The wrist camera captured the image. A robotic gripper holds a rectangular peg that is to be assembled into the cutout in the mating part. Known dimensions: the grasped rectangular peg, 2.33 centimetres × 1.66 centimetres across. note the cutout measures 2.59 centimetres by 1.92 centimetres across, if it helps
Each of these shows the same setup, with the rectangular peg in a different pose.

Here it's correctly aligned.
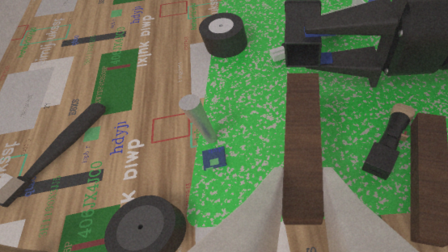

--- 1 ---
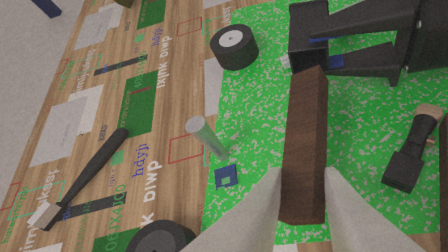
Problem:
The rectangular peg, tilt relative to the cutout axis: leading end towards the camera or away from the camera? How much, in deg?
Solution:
towards, 2°
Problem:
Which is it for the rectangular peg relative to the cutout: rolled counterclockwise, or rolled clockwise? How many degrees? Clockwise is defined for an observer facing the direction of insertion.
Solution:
counterclockwise, 20°
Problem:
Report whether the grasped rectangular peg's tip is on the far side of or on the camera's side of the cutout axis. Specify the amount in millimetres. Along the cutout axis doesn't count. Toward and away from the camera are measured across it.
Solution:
far side, 4.4 mm
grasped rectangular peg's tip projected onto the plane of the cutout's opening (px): (310,67)

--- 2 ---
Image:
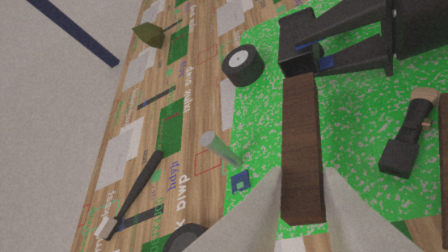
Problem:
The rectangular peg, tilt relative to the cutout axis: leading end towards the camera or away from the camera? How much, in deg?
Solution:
away, 1°
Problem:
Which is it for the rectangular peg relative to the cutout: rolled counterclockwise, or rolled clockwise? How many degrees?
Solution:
clockwise, 4°
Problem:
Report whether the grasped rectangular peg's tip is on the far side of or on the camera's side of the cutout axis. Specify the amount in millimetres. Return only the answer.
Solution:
camera's side, 1.7 mm
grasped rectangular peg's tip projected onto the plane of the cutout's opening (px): (300,66)

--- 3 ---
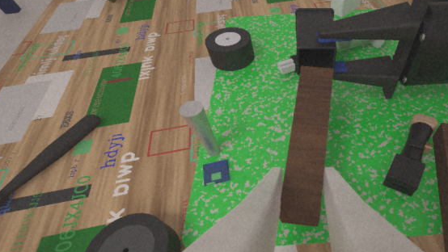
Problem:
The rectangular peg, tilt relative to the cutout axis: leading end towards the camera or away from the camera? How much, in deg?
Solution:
towards, 9°
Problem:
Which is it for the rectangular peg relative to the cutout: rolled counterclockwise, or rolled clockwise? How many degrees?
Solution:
0°
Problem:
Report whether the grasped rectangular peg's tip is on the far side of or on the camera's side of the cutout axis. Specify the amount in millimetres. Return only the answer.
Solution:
far side, 2.5 mm
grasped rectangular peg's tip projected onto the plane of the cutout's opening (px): (316,65)

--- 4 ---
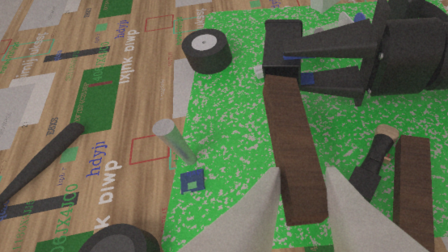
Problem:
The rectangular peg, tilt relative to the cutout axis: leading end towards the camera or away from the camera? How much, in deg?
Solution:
away, 2°
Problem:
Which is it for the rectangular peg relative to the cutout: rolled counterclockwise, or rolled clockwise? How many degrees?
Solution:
clockwise, 18°
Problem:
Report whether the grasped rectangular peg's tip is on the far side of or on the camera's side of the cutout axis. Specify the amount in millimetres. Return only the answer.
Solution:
camera's side, 1.8 mm
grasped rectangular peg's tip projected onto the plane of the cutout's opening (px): (279,75)

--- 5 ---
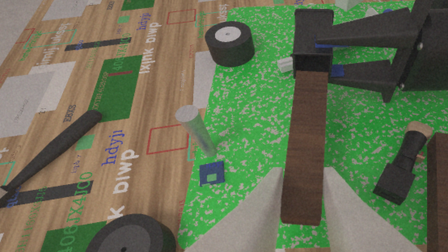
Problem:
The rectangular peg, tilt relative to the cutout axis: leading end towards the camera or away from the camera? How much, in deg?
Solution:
towards, 3°
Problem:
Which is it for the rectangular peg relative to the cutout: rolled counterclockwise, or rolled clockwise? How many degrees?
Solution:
0°
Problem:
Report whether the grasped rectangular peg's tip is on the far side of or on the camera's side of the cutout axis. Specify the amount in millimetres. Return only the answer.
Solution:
far side, 5.1 mm
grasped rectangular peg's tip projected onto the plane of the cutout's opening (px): (312,73)

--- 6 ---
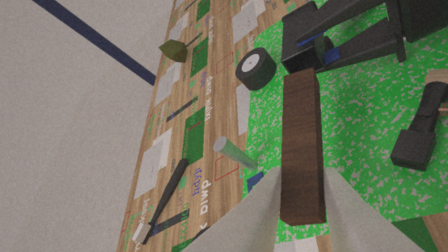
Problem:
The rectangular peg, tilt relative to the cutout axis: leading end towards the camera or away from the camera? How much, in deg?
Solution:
towards, 1°
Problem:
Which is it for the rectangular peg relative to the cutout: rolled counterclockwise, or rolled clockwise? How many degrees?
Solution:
clockwise, 9°
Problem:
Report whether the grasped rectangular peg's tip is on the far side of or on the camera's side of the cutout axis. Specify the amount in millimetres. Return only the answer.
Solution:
camera's side, 1.4 mm
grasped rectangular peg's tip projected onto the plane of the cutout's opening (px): (301,63)

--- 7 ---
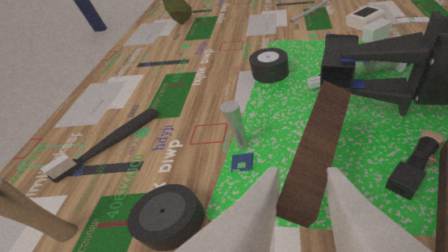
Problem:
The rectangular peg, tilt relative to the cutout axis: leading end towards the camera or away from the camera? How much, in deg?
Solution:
towards, 4°
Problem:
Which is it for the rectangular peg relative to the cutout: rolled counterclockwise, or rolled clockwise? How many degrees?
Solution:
clockwise, 18°
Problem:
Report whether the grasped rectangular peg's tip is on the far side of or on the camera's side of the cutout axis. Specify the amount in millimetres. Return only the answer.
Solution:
camera's side, 5.0 mm
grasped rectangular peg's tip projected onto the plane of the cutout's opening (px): (337,72)
